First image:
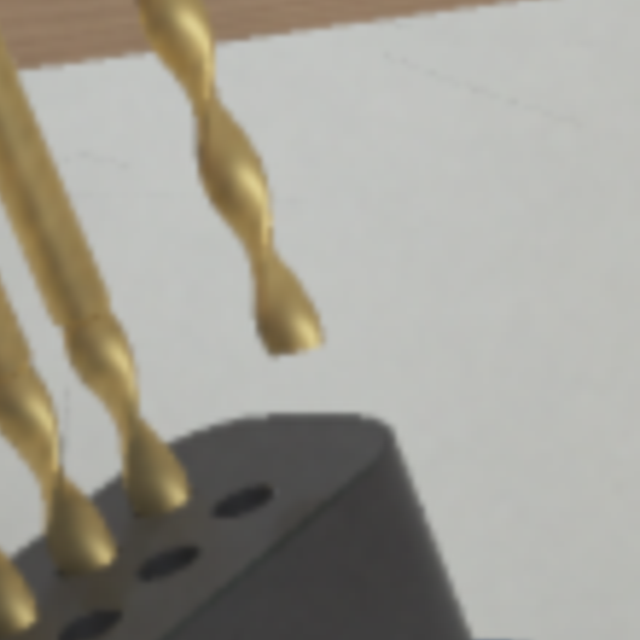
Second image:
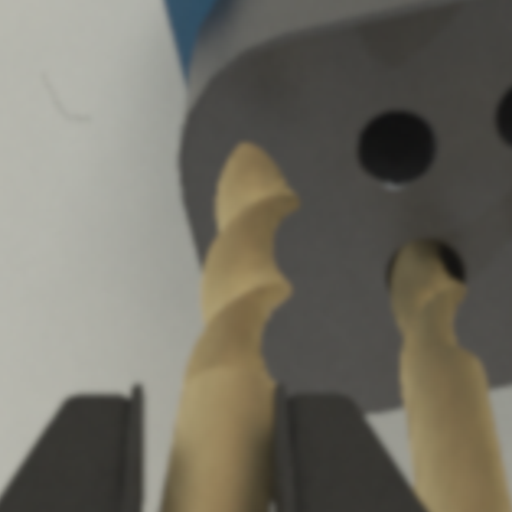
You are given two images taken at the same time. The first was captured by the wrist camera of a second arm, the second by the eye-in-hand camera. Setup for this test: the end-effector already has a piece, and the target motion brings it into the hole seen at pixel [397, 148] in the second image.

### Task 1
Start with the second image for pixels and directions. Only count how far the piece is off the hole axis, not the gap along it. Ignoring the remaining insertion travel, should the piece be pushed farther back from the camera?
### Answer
Yes.
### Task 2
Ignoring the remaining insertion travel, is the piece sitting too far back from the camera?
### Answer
No.
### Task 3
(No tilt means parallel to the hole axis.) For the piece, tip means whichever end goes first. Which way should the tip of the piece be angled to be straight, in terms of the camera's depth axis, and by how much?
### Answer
Away from the camera, 2°
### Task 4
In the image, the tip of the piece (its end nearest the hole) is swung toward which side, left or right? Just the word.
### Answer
right
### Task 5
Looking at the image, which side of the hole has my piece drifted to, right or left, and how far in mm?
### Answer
Left, 11 mm
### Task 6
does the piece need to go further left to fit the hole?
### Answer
no
